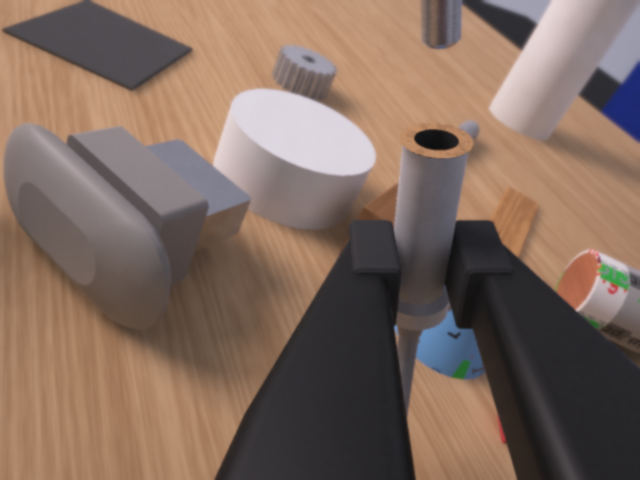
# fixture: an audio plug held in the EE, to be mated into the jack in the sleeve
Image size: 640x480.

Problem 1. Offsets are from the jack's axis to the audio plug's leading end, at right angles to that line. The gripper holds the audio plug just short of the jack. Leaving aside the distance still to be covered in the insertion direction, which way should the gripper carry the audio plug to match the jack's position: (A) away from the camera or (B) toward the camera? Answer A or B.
B

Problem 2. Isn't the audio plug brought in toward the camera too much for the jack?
No

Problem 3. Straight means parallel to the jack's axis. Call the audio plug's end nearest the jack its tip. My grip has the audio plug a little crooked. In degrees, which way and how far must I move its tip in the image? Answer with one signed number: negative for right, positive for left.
7°

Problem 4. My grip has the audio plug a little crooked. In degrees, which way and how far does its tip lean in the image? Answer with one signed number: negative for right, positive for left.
-7°

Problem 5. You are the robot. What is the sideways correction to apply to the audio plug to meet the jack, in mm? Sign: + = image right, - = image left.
+1 mm

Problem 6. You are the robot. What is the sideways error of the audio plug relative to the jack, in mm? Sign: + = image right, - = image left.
-1 mm
